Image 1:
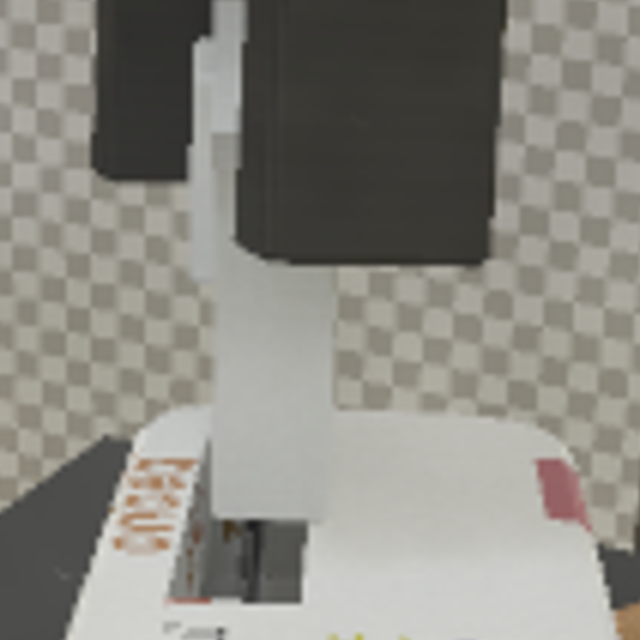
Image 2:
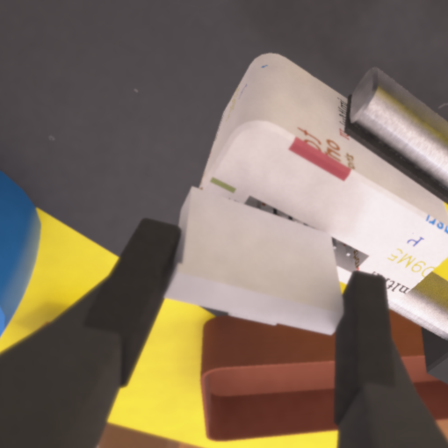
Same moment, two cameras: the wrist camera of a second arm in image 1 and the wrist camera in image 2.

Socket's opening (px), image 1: [248, 511]
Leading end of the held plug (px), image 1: [266, 417]
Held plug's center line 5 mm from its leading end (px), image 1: [267, 343]
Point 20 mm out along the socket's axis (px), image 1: [261, 179]
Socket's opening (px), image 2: [305, 237]
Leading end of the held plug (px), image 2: [260, 221]
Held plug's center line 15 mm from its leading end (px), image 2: [262, 272]
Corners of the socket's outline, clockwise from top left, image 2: [249, 195], [369, 255], [352, 273], [234, 217]
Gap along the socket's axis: 3 mm
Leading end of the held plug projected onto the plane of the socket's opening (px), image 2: [261, 214]
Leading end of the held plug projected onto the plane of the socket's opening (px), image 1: [264, 457]
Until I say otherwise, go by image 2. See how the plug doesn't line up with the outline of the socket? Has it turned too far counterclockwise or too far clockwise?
counterclockwise
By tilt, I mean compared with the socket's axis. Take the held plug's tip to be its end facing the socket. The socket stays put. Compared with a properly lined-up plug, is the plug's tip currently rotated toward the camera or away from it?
The tip is rotated 4° toward the camera.
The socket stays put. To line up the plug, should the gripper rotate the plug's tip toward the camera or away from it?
Rotate the tip 4° away from the camera.
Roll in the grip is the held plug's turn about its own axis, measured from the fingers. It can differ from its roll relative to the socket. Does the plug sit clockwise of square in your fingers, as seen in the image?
Yes
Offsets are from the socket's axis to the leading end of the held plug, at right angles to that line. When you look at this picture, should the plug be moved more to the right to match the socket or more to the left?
right
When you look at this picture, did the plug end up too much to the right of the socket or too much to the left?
left
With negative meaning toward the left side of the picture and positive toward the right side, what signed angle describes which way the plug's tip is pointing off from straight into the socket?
-6°
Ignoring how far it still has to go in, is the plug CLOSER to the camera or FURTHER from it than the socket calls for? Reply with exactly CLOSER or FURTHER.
CLOSER
